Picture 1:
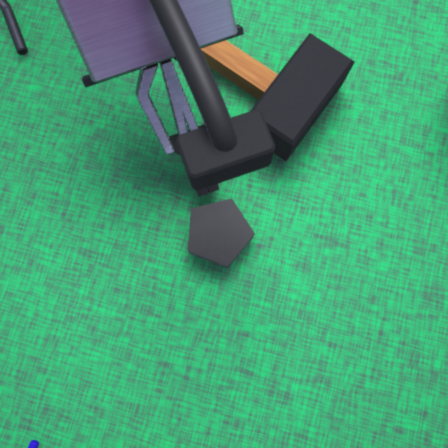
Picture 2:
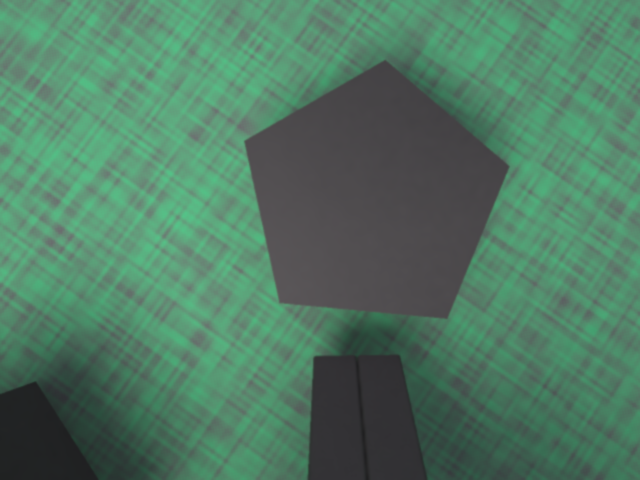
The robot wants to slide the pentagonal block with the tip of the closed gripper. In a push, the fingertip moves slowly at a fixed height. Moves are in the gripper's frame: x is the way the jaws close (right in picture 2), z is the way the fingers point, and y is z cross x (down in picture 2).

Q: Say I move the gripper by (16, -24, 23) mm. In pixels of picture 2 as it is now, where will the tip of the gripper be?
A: (418, 237)

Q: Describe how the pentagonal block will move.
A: It slides, and turns counterclockwise by about 15° (seen from above).

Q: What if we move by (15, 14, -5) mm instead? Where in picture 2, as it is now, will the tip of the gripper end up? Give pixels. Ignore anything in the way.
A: (413, 426)
